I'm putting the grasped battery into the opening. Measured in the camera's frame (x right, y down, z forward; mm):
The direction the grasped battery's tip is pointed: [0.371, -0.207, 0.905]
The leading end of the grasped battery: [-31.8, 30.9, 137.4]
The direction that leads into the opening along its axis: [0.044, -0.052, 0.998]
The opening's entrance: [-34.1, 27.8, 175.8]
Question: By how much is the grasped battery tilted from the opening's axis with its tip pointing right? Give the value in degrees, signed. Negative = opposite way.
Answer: 19.3
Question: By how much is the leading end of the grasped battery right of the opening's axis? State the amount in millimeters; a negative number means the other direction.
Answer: 4.0
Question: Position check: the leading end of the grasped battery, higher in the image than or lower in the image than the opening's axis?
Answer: Lower
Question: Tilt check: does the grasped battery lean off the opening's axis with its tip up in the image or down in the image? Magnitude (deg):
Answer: 9.2° up
